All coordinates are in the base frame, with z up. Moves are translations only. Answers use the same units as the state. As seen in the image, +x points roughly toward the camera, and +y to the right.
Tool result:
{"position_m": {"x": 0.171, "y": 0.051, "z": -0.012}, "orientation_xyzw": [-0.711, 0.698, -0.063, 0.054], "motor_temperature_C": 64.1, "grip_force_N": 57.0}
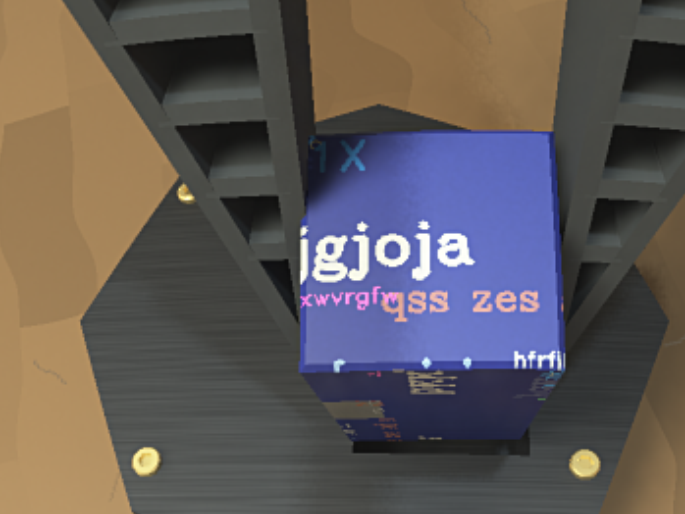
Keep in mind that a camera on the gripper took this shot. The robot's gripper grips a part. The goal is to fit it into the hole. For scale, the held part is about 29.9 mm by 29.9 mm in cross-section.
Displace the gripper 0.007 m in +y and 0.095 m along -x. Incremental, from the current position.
{"x": -0.095, "y": 0.007, "z": 0.000}
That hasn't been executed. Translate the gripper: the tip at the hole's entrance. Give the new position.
{"x": 0.172, "y": 0.052, "z": -0.017}
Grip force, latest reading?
57.0 N
